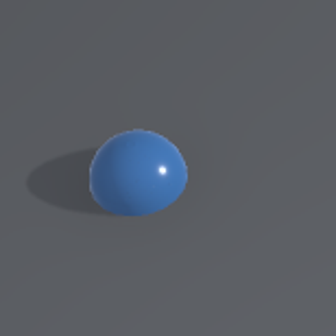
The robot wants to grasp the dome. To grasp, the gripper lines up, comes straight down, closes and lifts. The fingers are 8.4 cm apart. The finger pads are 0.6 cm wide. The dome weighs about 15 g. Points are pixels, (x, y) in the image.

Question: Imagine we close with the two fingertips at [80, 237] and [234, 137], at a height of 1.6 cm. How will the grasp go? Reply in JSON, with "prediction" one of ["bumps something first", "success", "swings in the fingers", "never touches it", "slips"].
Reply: {"prediction": "never touches it"}
